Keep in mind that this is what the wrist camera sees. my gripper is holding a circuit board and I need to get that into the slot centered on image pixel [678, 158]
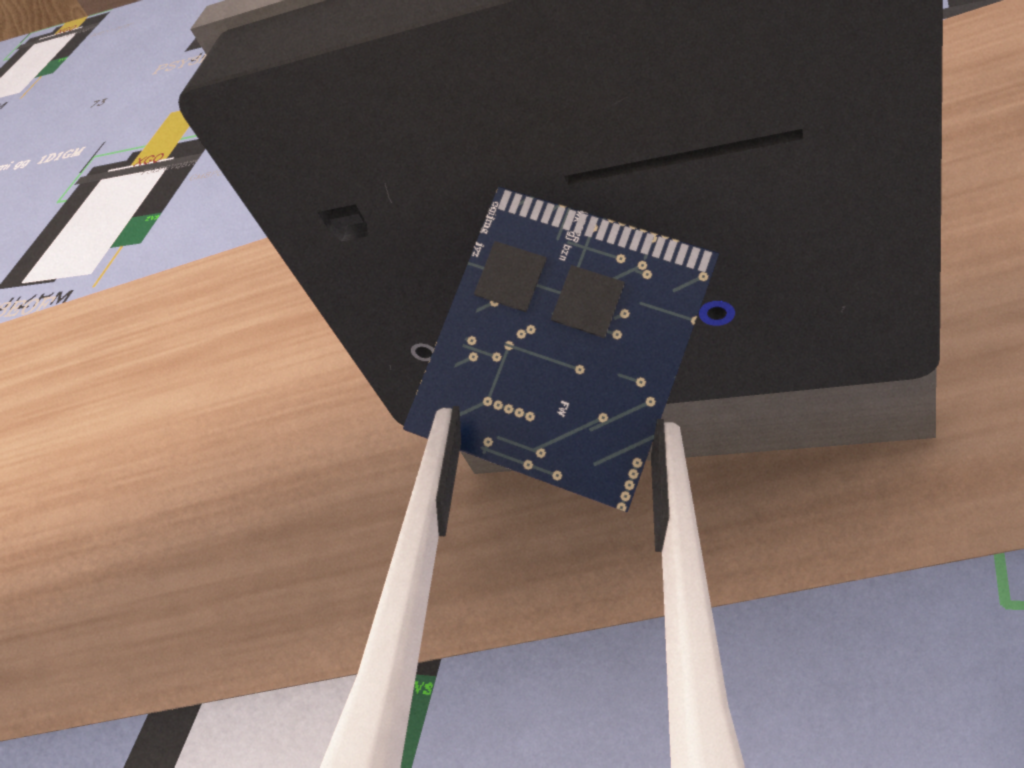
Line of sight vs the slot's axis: 36.0°
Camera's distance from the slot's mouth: 15.8 cm
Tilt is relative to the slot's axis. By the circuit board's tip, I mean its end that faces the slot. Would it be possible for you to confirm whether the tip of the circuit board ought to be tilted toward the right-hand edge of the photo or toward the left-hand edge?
It ought to be tilted toward the left-hand edge.
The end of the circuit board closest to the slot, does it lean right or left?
It leans right.
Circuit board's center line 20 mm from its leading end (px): (566, 326)
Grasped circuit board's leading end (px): (606, 220)
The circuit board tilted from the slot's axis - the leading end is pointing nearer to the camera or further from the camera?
Nearer
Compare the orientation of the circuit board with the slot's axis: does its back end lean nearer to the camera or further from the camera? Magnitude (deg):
28.8° further
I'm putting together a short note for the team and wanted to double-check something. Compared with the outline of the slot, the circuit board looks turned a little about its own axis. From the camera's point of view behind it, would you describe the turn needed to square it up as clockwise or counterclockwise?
Counterclockwise
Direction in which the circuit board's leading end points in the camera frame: [0.35, -0.93, 0.14]
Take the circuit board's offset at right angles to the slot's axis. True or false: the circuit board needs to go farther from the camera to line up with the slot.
False
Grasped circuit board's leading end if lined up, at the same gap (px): (677, 189)
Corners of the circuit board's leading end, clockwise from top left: (499, 186), (718, 252), (717, 255), (500, 189)
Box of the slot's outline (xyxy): [564, 128, 803, 185]
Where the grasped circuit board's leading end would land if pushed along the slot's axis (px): (609, 189)
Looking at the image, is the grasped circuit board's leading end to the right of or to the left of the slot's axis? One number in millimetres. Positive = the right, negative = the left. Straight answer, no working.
-11.3
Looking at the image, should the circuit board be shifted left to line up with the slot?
No
